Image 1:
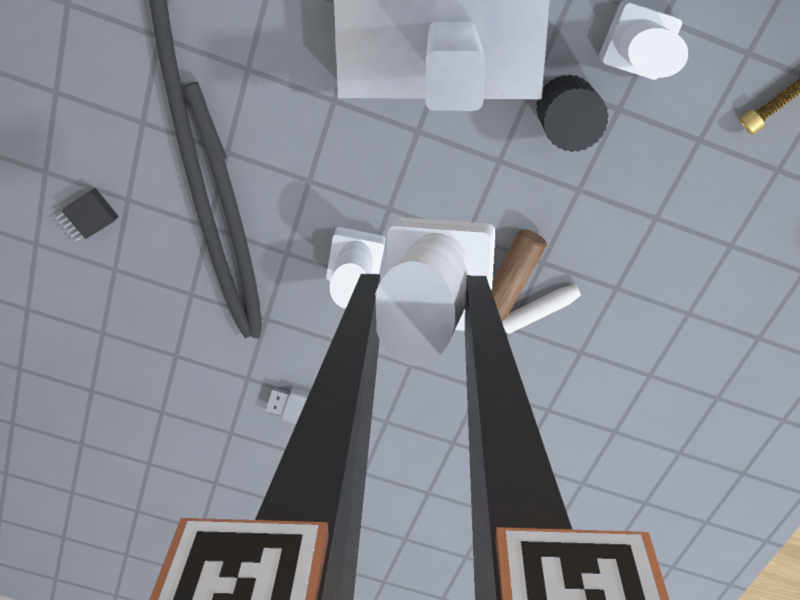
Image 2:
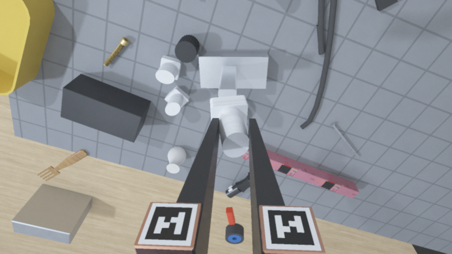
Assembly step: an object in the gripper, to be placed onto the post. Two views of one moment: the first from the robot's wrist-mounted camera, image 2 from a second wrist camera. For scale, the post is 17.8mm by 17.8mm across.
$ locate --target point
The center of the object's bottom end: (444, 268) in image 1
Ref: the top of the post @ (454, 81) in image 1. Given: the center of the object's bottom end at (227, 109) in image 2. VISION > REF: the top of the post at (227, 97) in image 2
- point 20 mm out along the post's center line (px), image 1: (456, 96)
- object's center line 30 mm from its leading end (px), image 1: (417, 309)
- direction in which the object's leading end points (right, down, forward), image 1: [0.23, -0.31, 0.92]
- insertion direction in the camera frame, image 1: [0.05, -0.47, 0.88]
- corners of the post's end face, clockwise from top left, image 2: (218, 89), (236, 89), (236, 105), (218, 105)
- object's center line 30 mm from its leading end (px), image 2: (235, 141)
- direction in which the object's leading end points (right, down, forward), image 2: [-0.15, -0.68, 0.72]
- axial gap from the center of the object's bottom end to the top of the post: 72.0 mm
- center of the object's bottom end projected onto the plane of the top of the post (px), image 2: (230, 69)
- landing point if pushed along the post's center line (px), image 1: (442, 171)
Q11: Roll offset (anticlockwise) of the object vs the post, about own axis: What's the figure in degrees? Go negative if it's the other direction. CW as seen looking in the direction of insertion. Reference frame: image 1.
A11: 0.0
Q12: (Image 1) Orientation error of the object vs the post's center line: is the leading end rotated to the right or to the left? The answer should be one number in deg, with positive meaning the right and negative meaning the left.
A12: 10.2
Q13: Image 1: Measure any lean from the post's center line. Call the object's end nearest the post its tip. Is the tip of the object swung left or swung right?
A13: It's swung right.
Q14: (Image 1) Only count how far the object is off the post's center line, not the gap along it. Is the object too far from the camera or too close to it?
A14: Too far from the camera, by 28.3 mm.
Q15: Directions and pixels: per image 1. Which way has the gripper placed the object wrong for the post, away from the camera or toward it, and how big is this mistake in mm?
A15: Away from the camera, 28.3 mm.
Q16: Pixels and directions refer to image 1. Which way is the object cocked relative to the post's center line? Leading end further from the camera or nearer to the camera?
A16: further
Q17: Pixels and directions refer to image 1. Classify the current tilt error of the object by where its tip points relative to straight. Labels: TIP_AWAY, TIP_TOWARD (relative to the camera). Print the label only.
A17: TIP_AWAY
